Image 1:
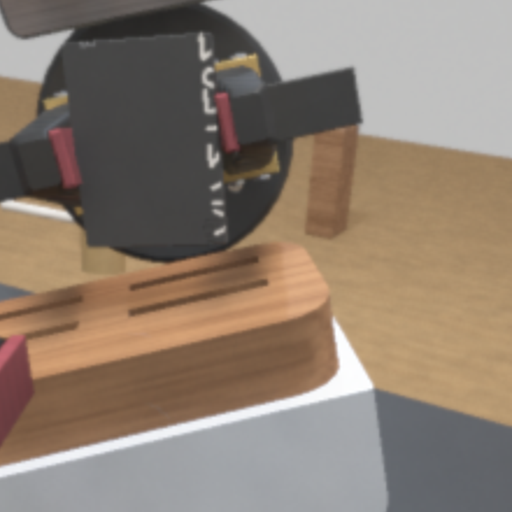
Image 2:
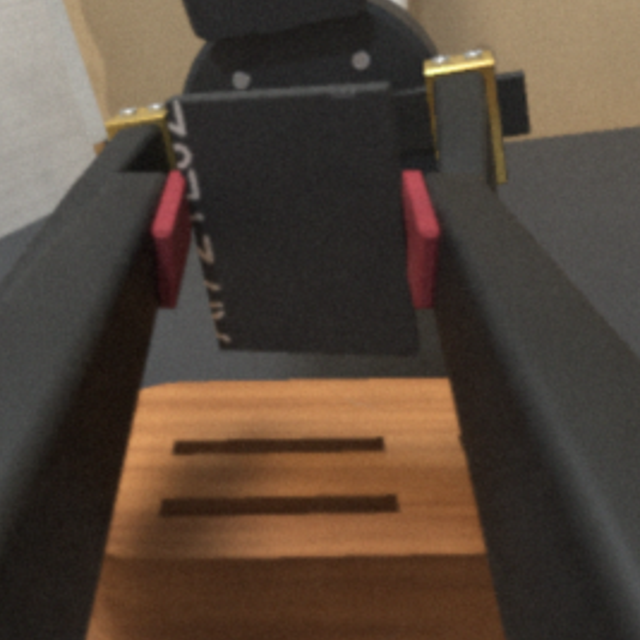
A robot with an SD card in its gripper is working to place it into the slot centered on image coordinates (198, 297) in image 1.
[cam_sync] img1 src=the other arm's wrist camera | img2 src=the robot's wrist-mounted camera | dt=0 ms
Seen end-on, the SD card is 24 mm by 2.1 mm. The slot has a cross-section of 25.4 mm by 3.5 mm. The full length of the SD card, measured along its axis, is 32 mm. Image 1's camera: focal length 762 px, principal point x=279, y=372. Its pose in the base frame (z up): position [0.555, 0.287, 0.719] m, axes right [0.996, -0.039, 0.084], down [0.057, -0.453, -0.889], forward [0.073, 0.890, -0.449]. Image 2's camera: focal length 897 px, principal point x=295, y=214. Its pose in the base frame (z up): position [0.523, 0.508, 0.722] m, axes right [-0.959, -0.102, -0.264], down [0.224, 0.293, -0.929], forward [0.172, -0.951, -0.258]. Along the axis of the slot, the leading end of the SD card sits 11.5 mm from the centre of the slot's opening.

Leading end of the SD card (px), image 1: x=157, y=245
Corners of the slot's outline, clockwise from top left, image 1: x=128, y=309, x=266, y=278, x=269, y=285, x=128, y=317
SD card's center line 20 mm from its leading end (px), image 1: x=144, y=120
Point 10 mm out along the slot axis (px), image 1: x=185, y=244
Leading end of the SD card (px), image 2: x=317, y=349
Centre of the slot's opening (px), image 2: x=279, y=445
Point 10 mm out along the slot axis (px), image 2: x=278, y=368
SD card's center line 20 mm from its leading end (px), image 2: x=291, y=196
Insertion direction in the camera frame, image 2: [0.01, 0.96, 0.26]
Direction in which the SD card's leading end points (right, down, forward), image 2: [0.15, 0.89, 0.42]
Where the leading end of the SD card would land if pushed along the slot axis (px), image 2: x=317, y=437
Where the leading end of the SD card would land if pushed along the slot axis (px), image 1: x=173, y=307
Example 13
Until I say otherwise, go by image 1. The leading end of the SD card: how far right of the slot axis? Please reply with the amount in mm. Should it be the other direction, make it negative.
-4.7
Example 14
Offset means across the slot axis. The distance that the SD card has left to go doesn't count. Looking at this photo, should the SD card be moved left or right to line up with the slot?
It should be moved right.
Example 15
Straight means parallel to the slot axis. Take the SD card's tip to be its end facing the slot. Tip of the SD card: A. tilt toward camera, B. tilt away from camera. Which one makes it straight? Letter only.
B
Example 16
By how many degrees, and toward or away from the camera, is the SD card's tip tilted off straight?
10 degrees, toward the camera.
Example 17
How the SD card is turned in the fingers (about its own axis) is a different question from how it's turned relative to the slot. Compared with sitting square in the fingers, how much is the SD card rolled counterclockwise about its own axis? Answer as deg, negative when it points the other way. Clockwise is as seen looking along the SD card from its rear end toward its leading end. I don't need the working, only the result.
-16
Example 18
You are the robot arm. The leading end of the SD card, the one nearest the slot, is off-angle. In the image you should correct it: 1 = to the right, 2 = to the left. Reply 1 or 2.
1
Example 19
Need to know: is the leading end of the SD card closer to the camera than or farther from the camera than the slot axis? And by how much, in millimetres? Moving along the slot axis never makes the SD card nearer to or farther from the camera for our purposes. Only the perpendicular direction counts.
1.7 mm closer
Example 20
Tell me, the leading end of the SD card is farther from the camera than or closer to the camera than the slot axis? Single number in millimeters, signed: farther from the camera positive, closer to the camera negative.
-1.7
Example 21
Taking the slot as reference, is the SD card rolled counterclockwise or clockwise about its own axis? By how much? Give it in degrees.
17° clockwise
